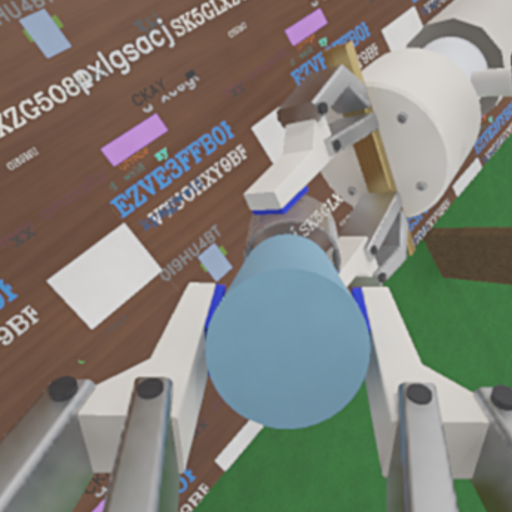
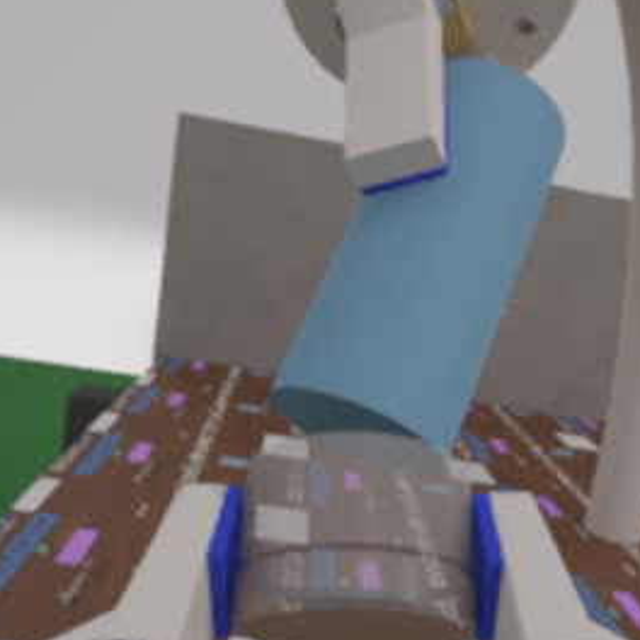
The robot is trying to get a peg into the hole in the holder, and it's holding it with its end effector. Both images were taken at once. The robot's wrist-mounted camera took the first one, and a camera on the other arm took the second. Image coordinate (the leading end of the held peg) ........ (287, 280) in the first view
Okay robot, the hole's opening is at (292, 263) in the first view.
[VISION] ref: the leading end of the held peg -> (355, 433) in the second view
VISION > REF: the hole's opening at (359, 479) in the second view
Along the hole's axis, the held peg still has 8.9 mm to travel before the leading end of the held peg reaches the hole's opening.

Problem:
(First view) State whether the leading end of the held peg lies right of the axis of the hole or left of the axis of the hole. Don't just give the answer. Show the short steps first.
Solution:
Leading end at (287, 280), hole at (292, 263)
Gap along the axis ≈ 8.9 mm
Pushed straight in, it lands at (288, 267)
Its miss has a component of 4.2 px left
Scale that way ≈ 2.81 px/mm
Offset = 4.2 / 2.81 = 1.5 mm
=> left
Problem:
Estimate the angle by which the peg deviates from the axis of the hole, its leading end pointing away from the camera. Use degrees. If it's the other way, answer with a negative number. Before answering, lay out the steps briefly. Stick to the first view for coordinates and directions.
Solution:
If it were straight, the peg would be seen about 33° from end-on
It's seen about 11° from end-on
Its rear end leans 33 - 11 = 22° towards the camera, so its leading end points away from the camera
=> 22
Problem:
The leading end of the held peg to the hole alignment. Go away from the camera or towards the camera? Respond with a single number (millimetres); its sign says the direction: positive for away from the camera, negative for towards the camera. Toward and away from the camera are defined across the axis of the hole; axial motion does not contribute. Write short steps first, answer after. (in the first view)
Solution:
The first view: leading end at (287, 280), hole at (292, 263)
The second view: leading end at (355, 433), hole at (359, 479)
Let g be the gap along the axis, d the offset away from the first view's camera, and s the offset to the right in the first view
s ≈ -1.5 mm
In the first view it looks 5.8 mm out along the axis: 0.52 g + 0.86 d + 0.01 s = 5.8
In the second view it looks 7.5 mm out along the axis: 0.92 g - 0.15 d + 0.36 s = 7.5
Solving: g = 9.0 mm, d = 1.3 mm
=> -1.3
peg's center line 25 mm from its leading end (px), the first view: (287, 298)
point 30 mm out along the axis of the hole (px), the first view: (292, 316)
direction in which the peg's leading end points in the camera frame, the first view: [-0.02, -0.10, 0.99]
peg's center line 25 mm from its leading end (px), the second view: (408, 308)
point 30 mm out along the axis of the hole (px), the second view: (363, 322)
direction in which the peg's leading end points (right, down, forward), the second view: [-0.36, 0.87, -0.33]
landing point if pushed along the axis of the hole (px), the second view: (354, 483)
